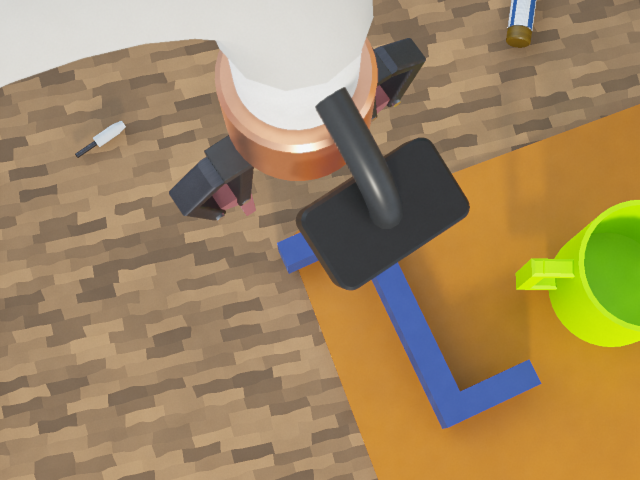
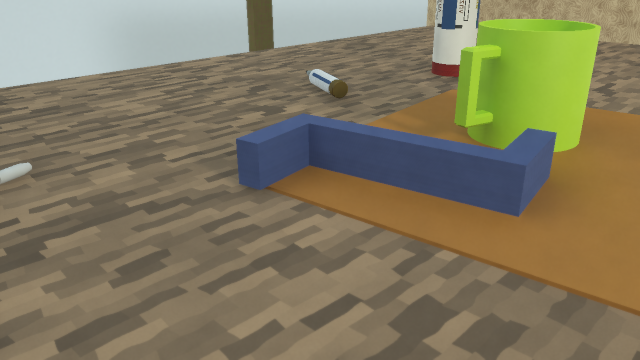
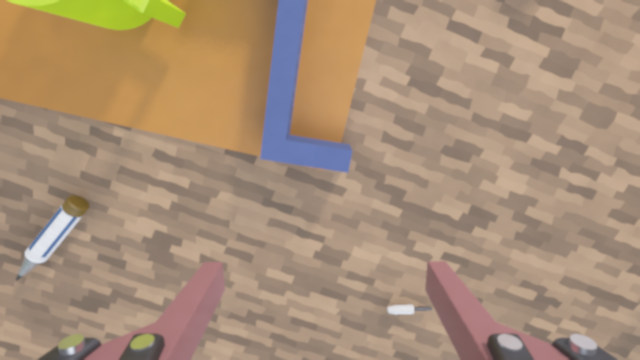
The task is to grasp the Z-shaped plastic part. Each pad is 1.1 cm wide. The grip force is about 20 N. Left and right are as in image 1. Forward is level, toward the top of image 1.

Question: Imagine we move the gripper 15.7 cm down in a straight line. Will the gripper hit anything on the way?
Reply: No
